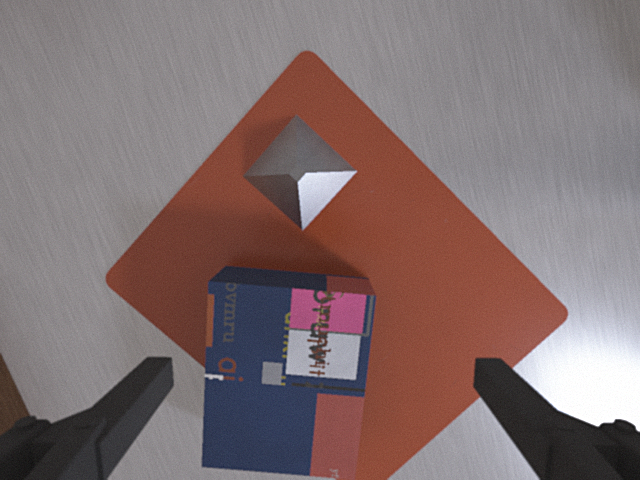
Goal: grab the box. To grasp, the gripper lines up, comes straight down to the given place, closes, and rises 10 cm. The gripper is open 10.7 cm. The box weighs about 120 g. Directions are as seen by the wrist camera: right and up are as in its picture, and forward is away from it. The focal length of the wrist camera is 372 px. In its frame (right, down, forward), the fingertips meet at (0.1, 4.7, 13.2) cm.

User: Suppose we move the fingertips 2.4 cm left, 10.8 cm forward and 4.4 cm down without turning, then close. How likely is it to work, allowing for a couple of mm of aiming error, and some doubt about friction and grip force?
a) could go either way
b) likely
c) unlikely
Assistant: b
